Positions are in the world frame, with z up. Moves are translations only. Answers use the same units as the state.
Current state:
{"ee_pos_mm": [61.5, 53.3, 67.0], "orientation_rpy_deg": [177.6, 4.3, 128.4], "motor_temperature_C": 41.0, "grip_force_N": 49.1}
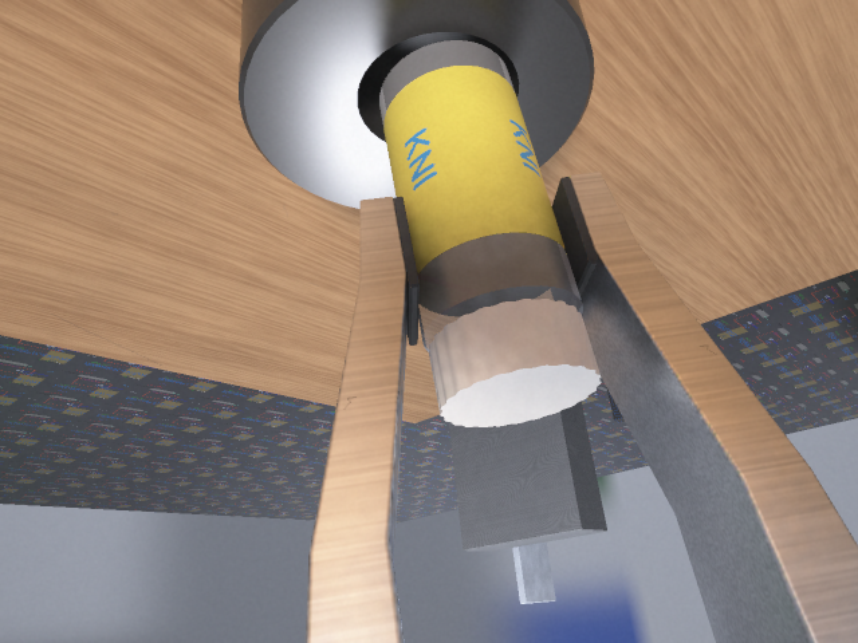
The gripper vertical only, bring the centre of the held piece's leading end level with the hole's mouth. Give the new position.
[61.5, 53.3, 65.7]

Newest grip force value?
49.1 N
